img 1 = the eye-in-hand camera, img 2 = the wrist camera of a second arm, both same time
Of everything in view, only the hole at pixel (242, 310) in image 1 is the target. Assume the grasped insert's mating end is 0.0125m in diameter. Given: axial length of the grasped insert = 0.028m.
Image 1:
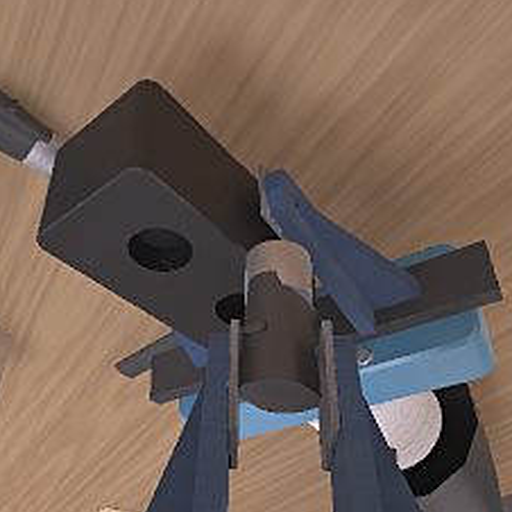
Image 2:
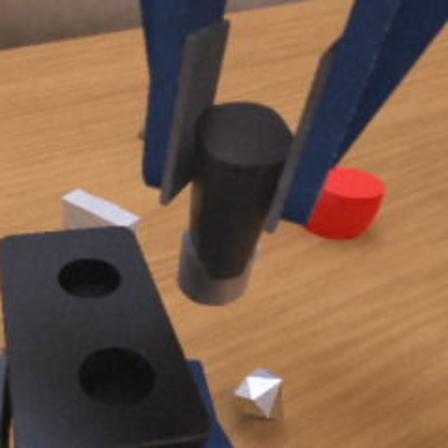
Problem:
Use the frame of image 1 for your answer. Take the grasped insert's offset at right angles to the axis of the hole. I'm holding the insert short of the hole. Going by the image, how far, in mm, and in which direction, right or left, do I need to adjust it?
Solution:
7.7 mm, left
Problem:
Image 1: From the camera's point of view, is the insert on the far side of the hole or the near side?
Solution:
The near side
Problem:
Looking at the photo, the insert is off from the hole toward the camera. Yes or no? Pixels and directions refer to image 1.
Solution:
Yes
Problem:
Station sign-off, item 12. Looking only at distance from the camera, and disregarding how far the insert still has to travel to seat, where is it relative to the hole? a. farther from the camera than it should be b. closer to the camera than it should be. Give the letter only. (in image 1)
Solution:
b
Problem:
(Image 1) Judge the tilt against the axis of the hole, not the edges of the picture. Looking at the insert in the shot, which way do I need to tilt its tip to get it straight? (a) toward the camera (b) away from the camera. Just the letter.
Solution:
b
